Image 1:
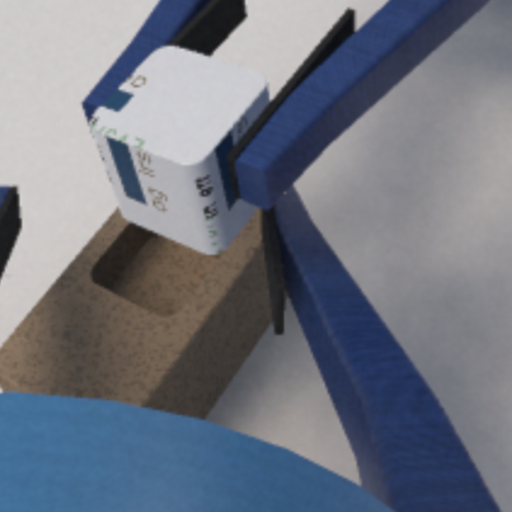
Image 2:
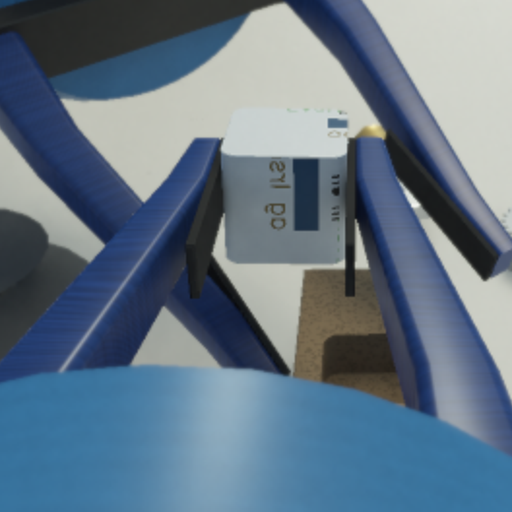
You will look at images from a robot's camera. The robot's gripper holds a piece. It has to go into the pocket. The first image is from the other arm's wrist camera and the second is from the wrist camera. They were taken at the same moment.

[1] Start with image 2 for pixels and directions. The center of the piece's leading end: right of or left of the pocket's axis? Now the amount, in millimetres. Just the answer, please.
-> 16.9 mm left
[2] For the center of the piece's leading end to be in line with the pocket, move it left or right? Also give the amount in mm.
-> 16.9 mm right
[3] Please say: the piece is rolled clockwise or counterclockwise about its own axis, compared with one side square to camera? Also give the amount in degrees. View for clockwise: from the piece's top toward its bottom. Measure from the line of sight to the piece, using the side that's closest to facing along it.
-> 4° clockwise
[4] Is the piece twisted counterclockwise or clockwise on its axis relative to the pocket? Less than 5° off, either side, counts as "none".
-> none
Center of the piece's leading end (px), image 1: (200, 192)
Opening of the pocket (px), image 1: (158, 258)
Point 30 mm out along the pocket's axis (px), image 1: (127, 160)
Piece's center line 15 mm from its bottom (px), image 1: (185, 129)
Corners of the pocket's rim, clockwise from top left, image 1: (146, 202), (233, 239), (171, 322), (83, 277)
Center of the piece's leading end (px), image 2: (289, 234)
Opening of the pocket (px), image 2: (377, 367)
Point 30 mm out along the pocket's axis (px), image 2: (378, 239)
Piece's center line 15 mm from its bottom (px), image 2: (288, 163)
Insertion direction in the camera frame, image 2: [-0.03, 0.90, 0.43]
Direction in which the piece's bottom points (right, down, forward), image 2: [-0.05, 0.90, 0.43]
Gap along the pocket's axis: 30.8 mm
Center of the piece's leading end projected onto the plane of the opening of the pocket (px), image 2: (294, 366)
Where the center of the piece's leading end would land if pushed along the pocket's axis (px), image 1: (224, 293)
